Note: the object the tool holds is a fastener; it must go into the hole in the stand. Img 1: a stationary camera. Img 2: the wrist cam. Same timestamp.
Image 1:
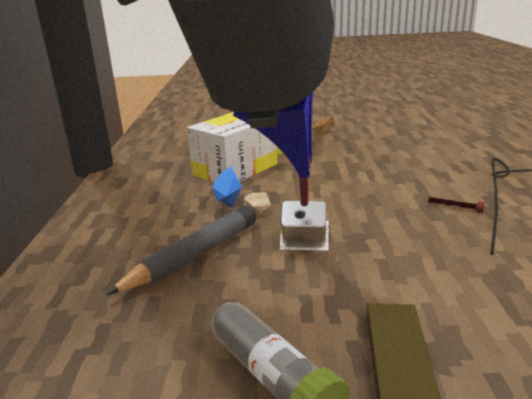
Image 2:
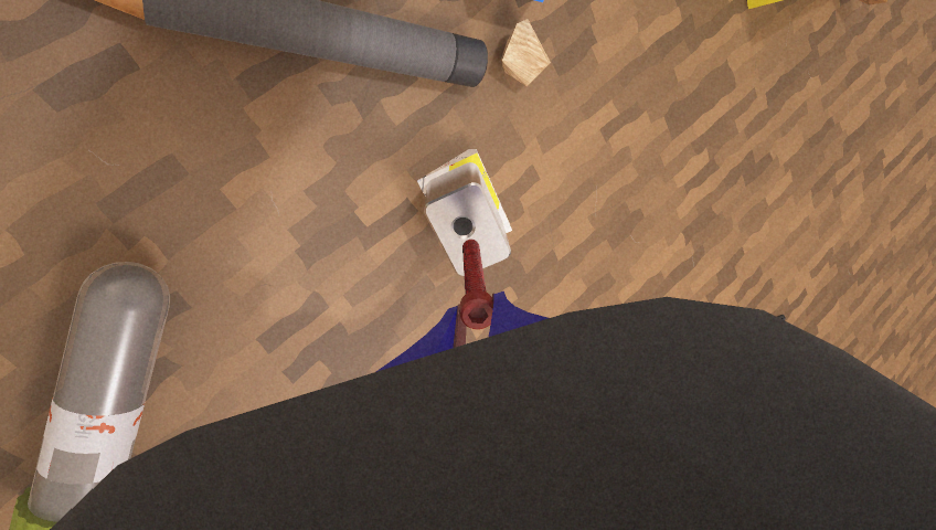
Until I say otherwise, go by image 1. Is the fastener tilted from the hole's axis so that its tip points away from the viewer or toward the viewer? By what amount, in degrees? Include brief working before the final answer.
If it were straight, the fastener would be seen about 37° from end-on
It's seen about 37° from end-on
Its back end leans 37 - 37 = 0°
So: 0°
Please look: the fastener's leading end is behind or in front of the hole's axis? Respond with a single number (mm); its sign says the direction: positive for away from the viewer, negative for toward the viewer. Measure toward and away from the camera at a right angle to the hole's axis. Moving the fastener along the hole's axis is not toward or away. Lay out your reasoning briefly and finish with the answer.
Image 1: tip at (304, 203), hole at (299, 214)
Image 2: tip at (470, 246), hole at (463, 227)
Let g be the gap along the axis, d the offset away from image 1's camera, and s the offset to the right in image 1
s ≈ 3.5 mm
In image 1 it looks 7.1 mm out along the axis: 0.58 g + 0.81 d - 0.01 s = 7.1
In image 2 it looks 2.1 mm across the axis (right is positive): 0.91 d + 0.41 s = 2.1
Solving: g = 11.3 mm, d = 0.7 mm
So: 0.7
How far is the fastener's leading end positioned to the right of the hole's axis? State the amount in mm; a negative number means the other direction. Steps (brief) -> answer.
Tip at (304, 203), hole at (299, 214)
Gap along the axis ≈ 11.1 mm
Pushed straight in, it lands at (304, 212)
Its miss has a component of 4.8 px to the right
Scale that way ≈ 1.4 px/mm
Offset = 4.8 / 1.4 = 3.4 mm
So: 3.4
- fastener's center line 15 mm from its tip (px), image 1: (303, 190)
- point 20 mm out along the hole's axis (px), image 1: (299, 196)
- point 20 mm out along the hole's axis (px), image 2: (464, 250)
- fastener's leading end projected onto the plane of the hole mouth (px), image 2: (469, 234)
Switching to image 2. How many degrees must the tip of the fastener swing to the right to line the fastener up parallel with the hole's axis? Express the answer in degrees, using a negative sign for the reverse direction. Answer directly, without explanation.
0
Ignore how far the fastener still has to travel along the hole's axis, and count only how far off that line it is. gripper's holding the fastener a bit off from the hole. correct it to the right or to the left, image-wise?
to the left
